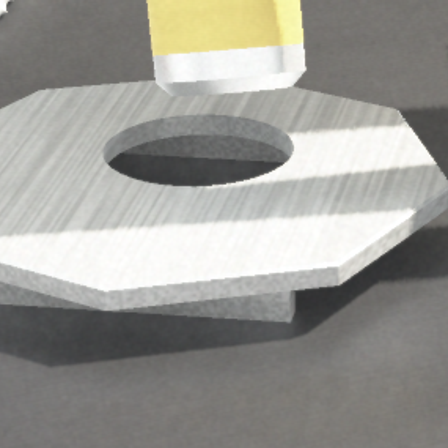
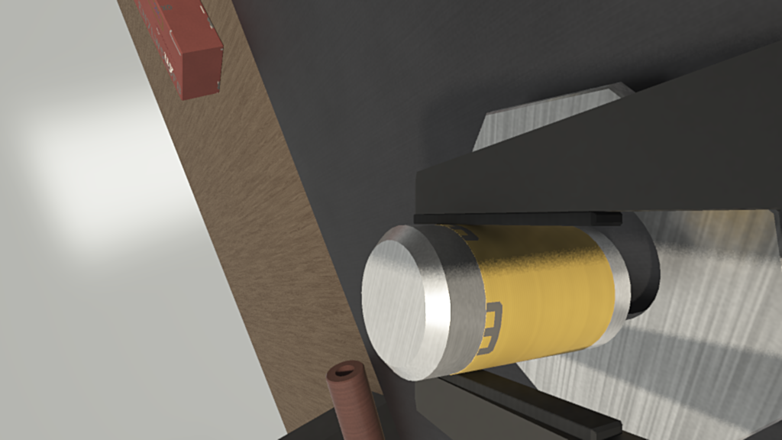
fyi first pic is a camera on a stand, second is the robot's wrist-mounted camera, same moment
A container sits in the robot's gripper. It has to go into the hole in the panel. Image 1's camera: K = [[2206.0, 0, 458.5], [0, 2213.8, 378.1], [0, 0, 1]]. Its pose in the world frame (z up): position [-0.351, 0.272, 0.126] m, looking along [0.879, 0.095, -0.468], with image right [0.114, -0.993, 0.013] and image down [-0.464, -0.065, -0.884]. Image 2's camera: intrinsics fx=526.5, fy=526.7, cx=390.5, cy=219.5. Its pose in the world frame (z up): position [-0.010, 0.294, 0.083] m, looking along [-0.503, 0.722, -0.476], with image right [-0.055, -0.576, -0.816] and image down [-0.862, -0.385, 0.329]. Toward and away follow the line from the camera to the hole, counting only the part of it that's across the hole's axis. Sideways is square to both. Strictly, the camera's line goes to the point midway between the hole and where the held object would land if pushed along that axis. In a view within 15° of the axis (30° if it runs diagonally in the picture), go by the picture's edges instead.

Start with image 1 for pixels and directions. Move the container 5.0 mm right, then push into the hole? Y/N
No. That move goes the wrong way. Swing the container's back end 3° right and 19° towards the camera, pivoting on its leading end. Shift the container 5.0 mm left. Then slide it straight in.
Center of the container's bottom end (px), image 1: [232, 91]
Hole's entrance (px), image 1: [198, 149]
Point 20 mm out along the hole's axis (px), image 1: [192, 12]
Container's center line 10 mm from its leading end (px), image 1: [225, 18]
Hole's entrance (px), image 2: [590, 254]
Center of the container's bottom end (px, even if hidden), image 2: [583, 284]
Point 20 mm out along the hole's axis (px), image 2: [514, 297]
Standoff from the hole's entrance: 8.9 mm
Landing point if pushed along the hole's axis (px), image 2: [615, 265]
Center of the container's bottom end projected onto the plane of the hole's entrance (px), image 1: [234, 150]
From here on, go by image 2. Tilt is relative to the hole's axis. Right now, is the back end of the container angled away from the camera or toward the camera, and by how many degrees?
Toward the camera, 10 degrees
